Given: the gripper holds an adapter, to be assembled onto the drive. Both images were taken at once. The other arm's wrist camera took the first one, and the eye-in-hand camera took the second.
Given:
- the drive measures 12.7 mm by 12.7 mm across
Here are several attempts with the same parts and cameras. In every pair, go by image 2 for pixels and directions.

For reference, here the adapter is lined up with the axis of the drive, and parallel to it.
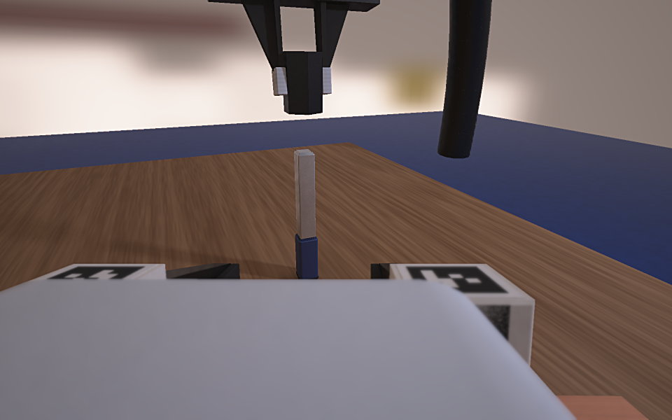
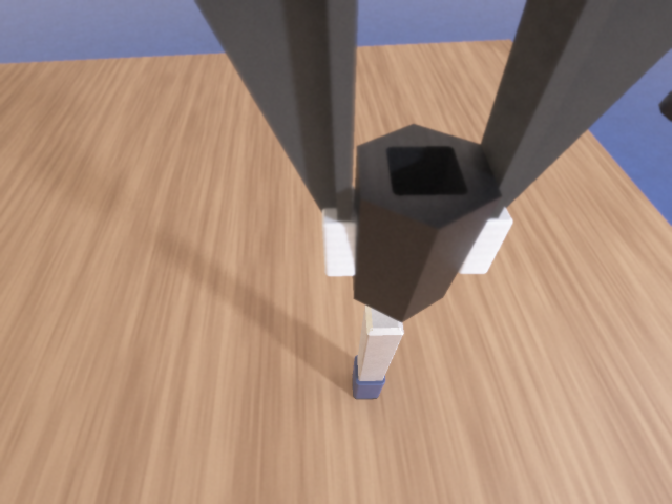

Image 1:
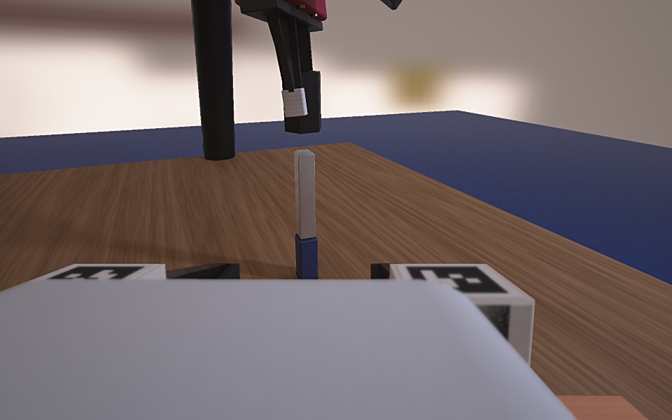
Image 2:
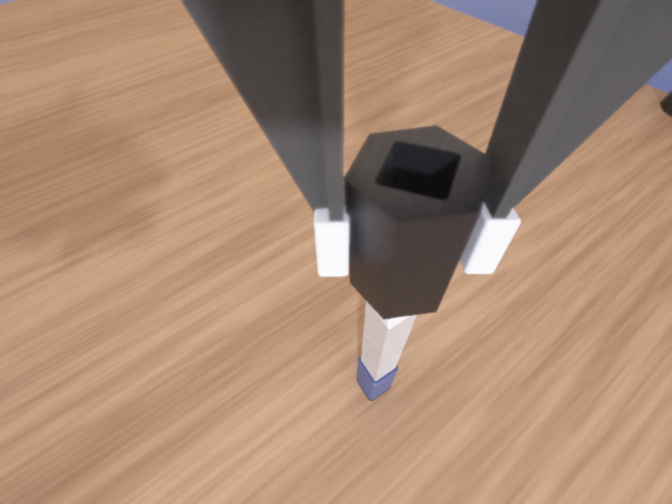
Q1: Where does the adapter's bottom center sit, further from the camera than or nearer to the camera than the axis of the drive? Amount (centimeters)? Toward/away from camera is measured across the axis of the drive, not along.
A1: 0.00 cm
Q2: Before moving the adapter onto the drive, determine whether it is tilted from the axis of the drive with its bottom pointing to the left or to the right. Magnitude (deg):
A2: Right, 2°
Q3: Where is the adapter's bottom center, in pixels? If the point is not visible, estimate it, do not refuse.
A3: [399, 276]
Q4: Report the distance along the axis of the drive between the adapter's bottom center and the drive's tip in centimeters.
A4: 1.53 cm

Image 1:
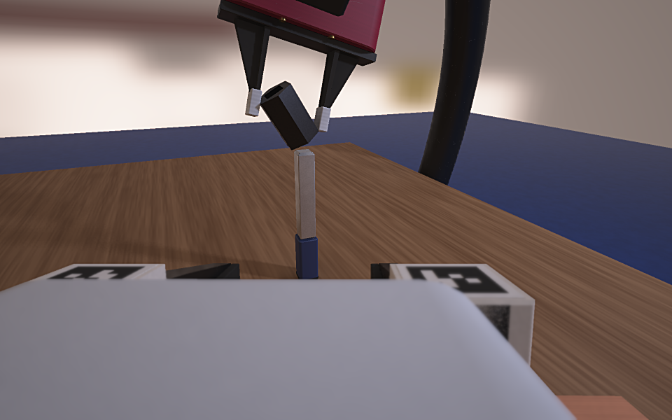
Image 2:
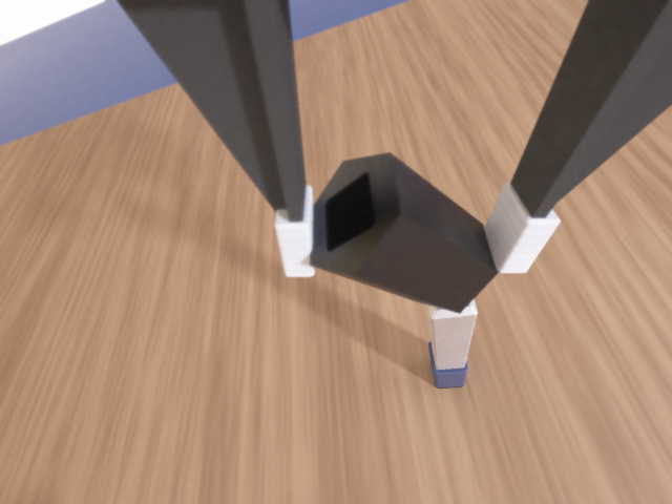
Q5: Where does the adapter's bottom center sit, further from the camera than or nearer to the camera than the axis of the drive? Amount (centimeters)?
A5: Further, 0.49 cm
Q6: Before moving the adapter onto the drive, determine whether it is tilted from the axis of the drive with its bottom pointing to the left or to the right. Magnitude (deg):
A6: Right, 30°
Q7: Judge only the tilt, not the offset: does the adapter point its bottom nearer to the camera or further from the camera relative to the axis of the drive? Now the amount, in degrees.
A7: Further, 12°
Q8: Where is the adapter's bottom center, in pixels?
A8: [448, 264]
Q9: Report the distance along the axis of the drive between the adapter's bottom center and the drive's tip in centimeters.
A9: 0.82 cm
